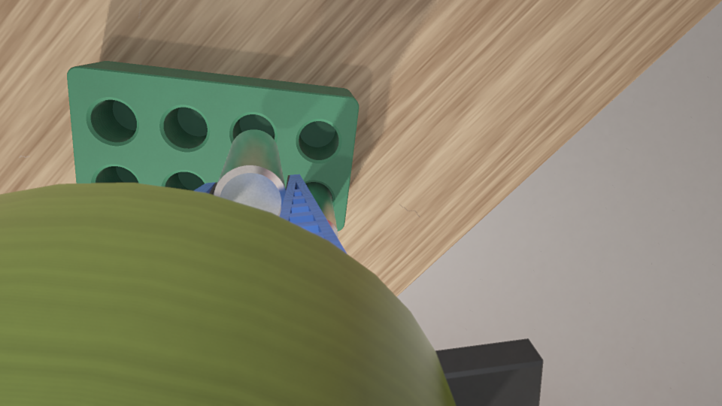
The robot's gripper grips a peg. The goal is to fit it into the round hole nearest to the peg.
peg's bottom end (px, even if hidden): (254,152)
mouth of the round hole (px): (253,135)
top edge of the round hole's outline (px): (251,114)
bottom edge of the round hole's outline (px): (255,155)
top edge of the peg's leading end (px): (253,133)
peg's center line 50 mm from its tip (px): (252,174)
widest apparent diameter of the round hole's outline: 43 px
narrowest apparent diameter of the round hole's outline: 40 px
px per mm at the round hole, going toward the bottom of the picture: 1.7
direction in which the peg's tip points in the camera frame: [-0.22, -0.27, 0.94]
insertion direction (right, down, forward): [-0.13, -0.35, 0.93]
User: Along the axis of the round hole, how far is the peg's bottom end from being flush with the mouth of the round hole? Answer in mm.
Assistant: Can't tell exactly when looking along the axis: probably 32 to 60 mm. A look from the side would help.
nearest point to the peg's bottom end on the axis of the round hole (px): (245,153)
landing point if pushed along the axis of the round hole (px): (261,134)
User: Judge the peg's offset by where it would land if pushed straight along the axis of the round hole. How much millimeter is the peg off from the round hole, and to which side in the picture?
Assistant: 4.4 mm to the right
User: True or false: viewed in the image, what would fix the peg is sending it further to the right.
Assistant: False
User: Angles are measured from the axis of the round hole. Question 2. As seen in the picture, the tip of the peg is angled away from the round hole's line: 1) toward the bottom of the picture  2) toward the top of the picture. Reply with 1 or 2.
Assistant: 1
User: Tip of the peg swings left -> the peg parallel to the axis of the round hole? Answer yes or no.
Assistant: no
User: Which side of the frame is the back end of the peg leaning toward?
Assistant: Right
